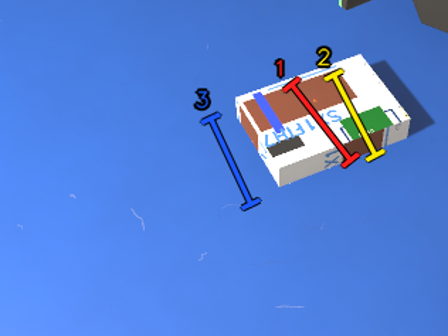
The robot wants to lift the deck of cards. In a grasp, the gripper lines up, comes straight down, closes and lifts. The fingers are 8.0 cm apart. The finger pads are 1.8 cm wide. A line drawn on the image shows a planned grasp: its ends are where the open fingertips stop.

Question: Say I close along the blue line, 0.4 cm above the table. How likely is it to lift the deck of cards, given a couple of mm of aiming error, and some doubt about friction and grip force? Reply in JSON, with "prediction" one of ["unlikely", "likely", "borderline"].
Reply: {"prediction": "unlikely"}
